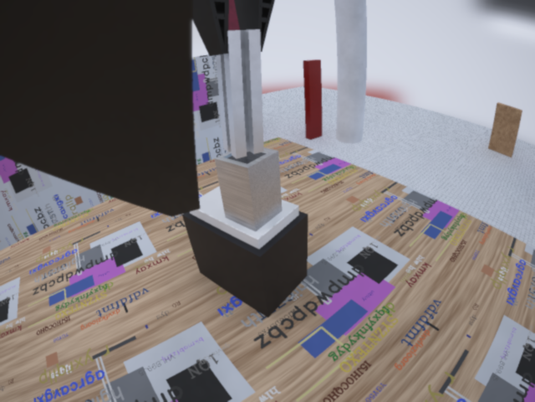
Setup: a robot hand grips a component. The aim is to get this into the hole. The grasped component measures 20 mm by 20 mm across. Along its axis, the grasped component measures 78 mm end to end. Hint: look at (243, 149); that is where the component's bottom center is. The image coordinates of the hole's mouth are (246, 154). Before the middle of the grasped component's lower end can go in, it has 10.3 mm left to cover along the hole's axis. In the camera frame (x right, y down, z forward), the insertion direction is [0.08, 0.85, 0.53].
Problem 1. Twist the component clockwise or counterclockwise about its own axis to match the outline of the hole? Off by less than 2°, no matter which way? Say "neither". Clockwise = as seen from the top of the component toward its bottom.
counterclockwise
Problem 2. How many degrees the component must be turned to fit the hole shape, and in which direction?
20° counterclockwise
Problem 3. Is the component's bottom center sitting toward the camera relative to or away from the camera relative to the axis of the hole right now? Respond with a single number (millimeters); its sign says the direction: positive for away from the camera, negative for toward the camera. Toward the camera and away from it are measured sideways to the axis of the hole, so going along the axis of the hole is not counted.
-17
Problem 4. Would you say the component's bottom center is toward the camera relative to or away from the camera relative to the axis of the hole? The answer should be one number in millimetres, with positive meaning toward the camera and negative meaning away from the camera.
17
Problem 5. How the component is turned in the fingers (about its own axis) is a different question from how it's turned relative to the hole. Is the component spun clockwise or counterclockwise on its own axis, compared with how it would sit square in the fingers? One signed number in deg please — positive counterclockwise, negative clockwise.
-20
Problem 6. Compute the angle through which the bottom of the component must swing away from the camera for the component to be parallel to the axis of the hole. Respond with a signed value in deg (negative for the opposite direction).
-2
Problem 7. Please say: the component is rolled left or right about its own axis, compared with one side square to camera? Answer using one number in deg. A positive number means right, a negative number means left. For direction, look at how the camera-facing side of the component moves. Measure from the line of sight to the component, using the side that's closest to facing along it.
25
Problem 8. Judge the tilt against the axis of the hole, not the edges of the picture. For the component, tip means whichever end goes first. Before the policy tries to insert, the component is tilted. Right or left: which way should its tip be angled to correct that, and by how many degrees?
Right, 3 degrees
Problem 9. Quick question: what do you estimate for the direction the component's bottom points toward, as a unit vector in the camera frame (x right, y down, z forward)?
[0.02, 0.83, 0.56]
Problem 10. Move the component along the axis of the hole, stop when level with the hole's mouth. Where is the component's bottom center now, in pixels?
(245, 163)
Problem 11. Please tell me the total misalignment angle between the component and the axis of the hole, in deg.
4°
